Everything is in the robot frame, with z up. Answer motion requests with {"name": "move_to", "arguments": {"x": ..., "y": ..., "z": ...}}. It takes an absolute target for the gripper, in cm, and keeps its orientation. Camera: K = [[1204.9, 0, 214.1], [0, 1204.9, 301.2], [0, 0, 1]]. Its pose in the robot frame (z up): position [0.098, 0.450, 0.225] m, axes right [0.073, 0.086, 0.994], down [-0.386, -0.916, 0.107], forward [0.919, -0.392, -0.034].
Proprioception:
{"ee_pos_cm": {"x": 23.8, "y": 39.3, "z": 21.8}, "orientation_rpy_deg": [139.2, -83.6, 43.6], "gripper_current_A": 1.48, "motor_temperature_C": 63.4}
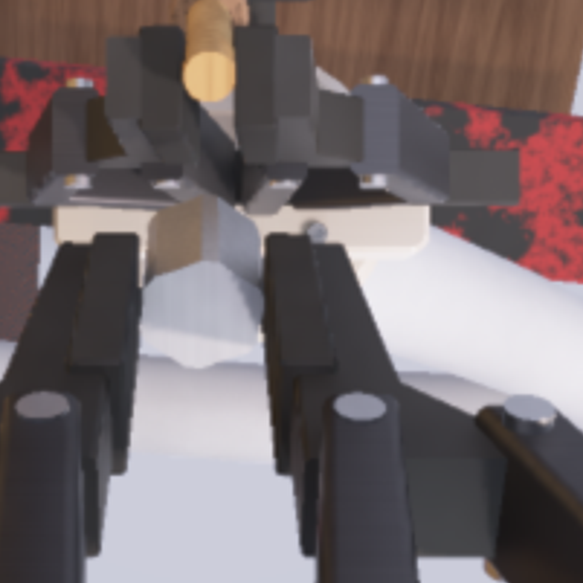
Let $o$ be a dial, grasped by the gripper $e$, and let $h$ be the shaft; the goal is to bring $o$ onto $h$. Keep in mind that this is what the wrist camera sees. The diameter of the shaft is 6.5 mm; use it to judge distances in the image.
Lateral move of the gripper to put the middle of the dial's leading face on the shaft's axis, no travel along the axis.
{"name": "move_to", "arguments": {"x": 23.7, "y": 41.5, "z": 21.7}}
